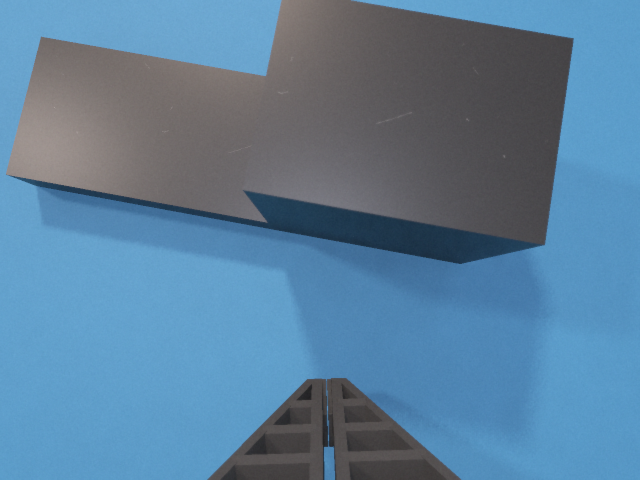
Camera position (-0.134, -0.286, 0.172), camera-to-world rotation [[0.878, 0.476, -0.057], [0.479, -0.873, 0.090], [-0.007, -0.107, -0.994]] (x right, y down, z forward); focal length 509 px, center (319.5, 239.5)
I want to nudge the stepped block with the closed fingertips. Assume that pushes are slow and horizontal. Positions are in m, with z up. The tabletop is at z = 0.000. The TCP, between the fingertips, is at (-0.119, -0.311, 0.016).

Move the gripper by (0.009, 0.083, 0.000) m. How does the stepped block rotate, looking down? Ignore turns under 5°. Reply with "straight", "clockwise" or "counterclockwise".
counterclockwise
